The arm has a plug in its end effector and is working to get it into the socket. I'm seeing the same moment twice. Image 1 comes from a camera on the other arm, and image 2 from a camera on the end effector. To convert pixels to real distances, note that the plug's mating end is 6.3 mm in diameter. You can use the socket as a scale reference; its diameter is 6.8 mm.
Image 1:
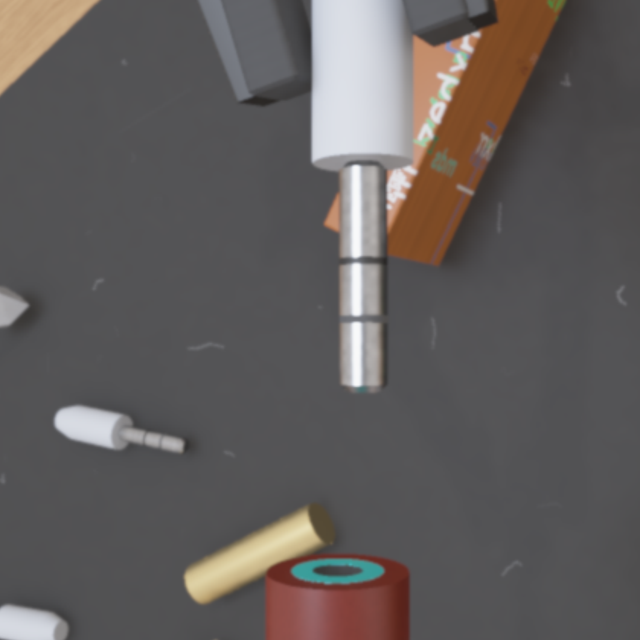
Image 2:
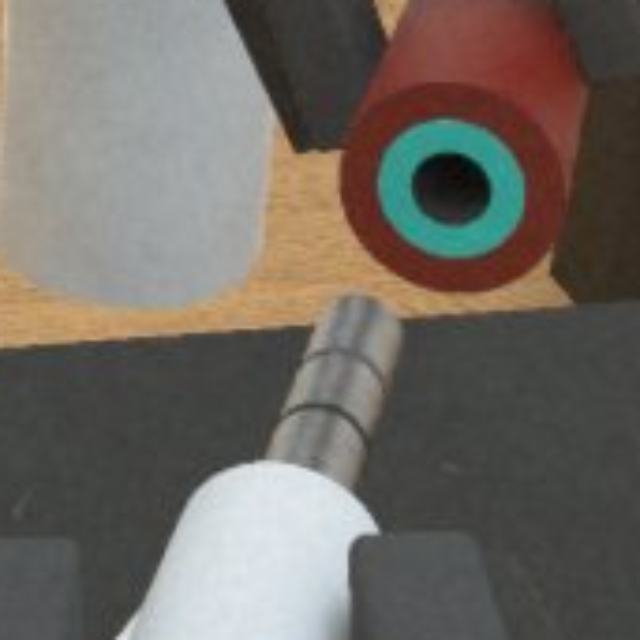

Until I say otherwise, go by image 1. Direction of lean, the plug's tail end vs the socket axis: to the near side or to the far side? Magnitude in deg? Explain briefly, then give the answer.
Tip at (364, 391)
30 mm back along its center line: (363, 163)
If it were straight, that would be at (363, 163)
The difference has a component of 0.0 px to the far side
At about 1.46 px/mm, that's 0.0 / 1.46 = 0.0 mm
Its tail end leans asin(0.0 / 30) = 0° that way
Final answer: 0°
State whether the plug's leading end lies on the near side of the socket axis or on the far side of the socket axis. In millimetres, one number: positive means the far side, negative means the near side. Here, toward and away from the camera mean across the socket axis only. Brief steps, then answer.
Image 1: tip at (364, 391), socket at (337, 570)
Image 2: tip at (362, 327), socket at (451, 189)
Let g be the gap along the axis, d the offset away from image 1's camera, and s the offset to the right in image 1
s ≈ 3.5 mm
In image 1 it looks 22.9 mm out along the axis: 0.97 g + 0.25 d = 22.9
In image 2 it looks 11.6 mm out along the axis: 0.43 g + 0.76 d + 0.49 s = 11.6
Solving: g = 23.7 mm, d = -0.4 mm
Final answer: -0.4
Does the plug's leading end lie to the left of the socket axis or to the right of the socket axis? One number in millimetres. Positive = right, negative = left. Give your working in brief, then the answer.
Tip at (364, 391), socket at (337, 570)
Gap along the axis ≈ 23.8 mm
Pushed straight in, it lands at (364, 571)
Its miss has a component of 26.8 px right
Scale that way ≈ 7.56 px/mm
Offset = 26.8 / 7.56 = 3.5 mm
Final answer: 3.5
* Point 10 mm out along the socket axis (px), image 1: (337, 495)
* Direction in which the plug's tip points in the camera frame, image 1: [0.00, 1.00, 0.01]
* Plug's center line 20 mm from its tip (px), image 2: (312, 473)
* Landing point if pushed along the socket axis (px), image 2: (408, 192)
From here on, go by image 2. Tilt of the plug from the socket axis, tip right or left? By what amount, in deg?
0°
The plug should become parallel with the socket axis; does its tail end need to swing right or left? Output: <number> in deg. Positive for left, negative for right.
0
